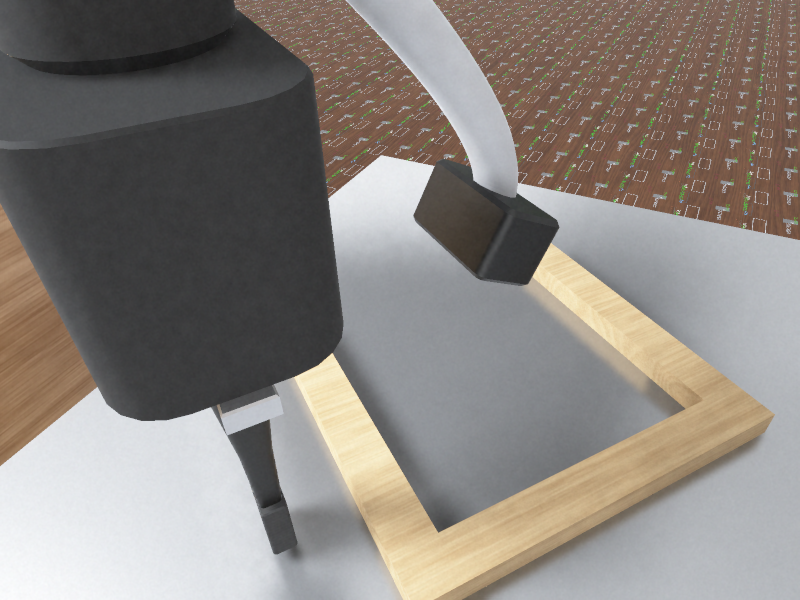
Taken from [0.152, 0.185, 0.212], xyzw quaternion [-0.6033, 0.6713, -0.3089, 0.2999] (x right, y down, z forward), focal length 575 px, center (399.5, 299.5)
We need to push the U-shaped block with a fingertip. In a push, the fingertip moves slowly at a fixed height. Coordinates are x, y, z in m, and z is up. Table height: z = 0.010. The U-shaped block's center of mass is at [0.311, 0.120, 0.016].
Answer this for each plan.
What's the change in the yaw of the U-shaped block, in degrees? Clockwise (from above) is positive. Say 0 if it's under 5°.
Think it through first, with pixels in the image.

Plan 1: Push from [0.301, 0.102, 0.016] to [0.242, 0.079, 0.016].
Center of mass: [528, 408]
Path: [574, 424] to [696, 553]
Looking along the push, its line passes 0.012 m left of the center of mass.
Pushing on the left turns it clockwise.
Answer: 6
